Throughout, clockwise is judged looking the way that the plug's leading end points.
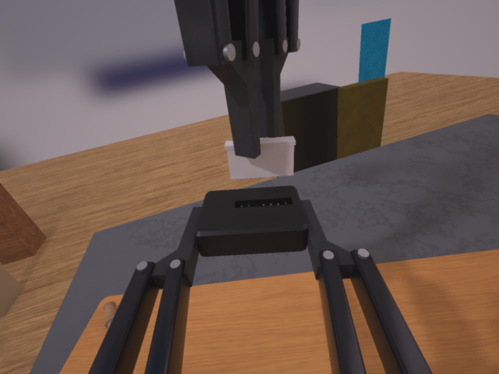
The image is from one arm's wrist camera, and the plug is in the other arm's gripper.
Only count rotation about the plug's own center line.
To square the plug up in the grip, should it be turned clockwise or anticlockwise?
Clockwise
